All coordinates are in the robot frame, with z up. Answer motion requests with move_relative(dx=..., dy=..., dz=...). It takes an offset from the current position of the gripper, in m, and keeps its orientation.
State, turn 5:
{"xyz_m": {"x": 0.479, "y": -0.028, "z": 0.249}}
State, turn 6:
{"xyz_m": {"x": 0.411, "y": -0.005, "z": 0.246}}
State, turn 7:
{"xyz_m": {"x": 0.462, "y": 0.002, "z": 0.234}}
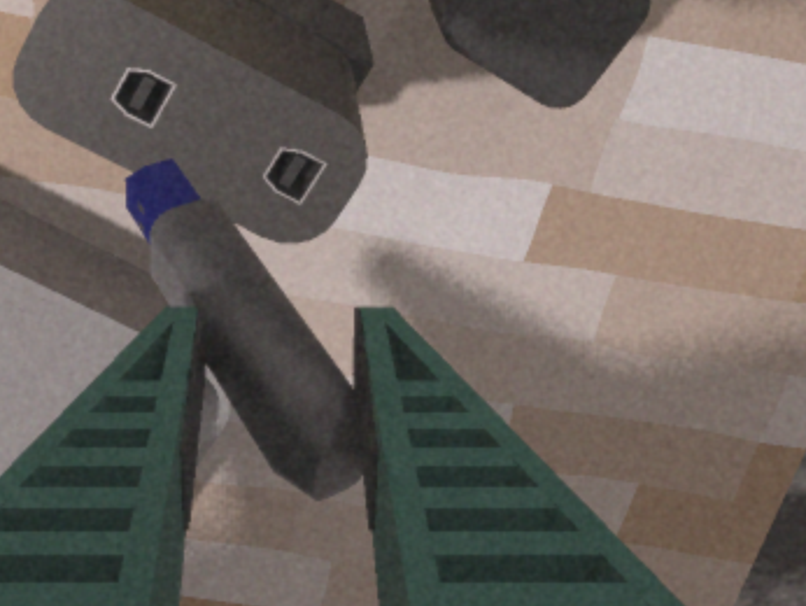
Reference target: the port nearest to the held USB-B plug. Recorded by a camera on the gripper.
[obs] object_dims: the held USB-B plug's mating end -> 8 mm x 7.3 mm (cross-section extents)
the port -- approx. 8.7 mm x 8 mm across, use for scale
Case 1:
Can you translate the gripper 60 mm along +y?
move_relative(dx=0.000, dy=0.060, dz=0.000)
